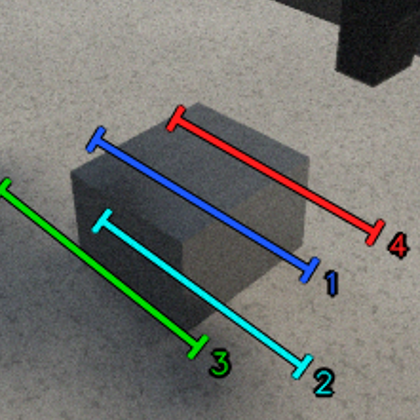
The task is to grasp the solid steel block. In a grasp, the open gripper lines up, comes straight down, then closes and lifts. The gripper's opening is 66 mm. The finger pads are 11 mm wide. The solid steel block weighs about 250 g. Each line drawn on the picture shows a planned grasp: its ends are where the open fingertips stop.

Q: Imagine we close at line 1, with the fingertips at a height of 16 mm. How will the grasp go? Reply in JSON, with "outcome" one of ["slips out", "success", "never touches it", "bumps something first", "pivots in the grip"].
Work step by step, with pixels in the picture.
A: Open fingertips: (95, 139) and (309, 270)
Way in: clear.
The fingers overlap it by 9 mm from their tips.
Width at the pads: 33 mm
Once gripped, the pads press on it head-on.
Weight: about 250 g
Center of mass: (192, 210), 0 mm horizontally from the middle of where it's gripped
The pads can hold that.
Answer: {"outcome": "success"}
